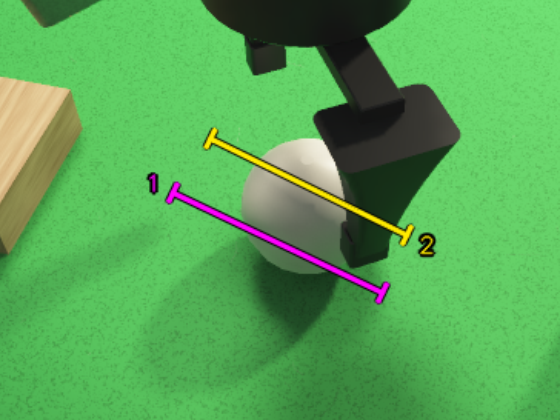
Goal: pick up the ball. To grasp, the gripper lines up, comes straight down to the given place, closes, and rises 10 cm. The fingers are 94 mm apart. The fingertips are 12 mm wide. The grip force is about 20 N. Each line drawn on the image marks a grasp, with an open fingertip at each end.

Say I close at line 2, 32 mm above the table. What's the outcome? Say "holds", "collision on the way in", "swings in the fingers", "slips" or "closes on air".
holds
